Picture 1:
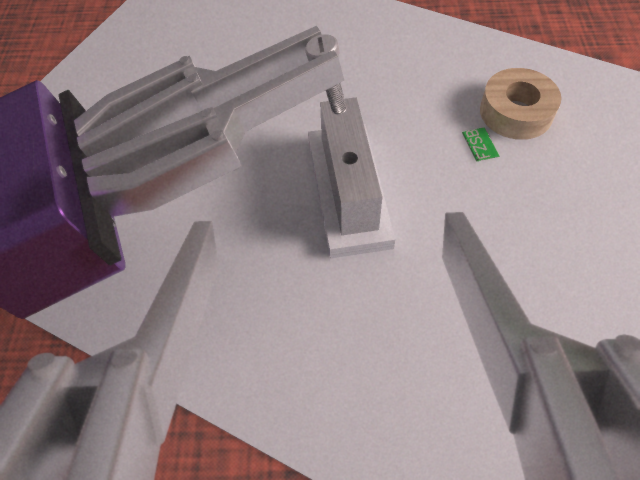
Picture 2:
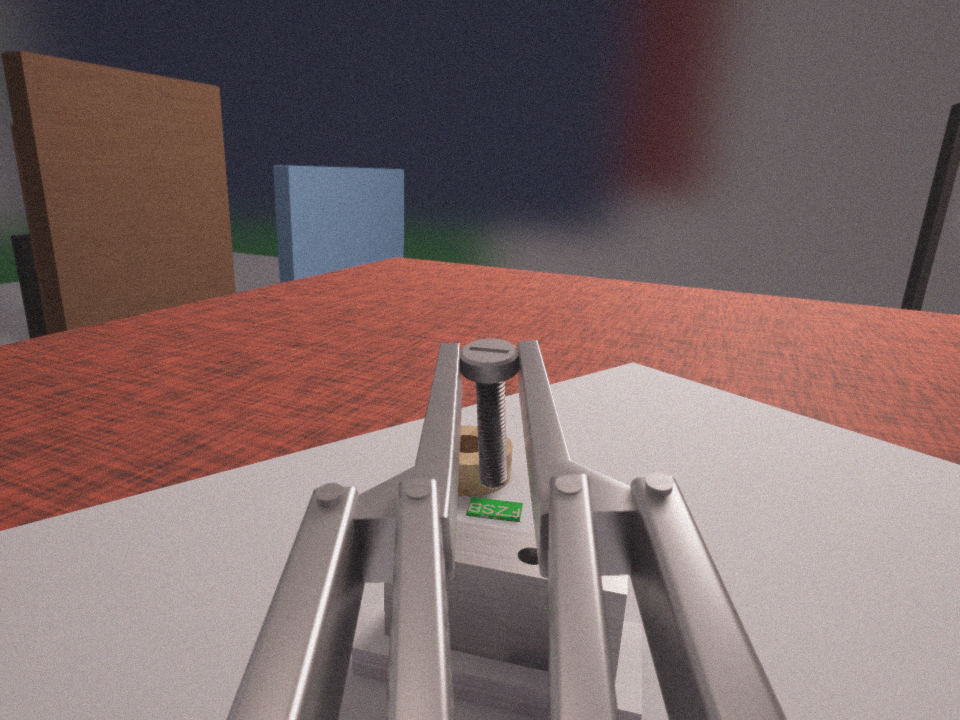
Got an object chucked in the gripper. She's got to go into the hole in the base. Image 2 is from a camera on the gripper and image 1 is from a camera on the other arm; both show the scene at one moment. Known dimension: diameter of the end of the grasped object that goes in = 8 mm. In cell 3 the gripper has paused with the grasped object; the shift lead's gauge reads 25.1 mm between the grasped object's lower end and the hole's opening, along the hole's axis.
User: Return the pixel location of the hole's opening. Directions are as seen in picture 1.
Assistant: (349, 158)
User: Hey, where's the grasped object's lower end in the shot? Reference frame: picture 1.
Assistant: (339, 109)
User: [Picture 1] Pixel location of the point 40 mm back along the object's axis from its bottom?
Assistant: (321, 47)
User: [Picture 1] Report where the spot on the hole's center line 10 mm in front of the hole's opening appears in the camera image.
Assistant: (350, 145)
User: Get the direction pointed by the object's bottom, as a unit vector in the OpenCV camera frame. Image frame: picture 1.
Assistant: [0.23, 0.51, 0.83]
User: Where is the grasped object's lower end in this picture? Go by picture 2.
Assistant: (493, 480)
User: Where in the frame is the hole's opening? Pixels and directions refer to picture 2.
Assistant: (531, 555)
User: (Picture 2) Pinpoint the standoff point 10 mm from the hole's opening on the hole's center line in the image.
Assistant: (534, 526)
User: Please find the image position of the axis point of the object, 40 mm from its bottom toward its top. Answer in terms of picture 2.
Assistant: (489, 356)
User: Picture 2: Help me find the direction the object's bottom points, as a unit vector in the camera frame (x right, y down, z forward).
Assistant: [0.04, 0.88, 0.46]
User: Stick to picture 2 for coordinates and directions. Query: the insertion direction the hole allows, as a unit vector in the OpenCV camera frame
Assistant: [-0.04, 0.95, 0.30]
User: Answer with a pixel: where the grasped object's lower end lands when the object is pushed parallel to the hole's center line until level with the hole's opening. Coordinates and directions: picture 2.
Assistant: (489, 555)
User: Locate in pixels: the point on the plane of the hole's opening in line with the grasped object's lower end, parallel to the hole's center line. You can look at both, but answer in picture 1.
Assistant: (339, 141)
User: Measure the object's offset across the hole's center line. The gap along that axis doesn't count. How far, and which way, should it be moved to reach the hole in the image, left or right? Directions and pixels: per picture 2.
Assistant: 12.6 mm right
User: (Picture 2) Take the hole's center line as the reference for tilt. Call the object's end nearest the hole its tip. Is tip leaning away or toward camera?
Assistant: away
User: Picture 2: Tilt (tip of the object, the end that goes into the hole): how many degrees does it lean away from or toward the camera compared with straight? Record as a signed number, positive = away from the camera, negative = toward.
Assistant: 10.7°
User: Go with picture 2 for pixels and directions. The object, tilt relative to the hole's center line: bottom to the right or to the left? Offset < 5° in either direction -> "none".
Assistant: none
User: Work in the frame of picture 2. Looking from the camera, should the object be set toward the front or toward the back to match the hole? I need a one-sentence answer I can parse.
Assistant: It should be set toward the back.
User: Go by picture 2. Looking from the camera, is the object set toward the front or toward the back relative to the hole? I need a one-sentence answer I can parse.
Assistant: It is set toward the front.
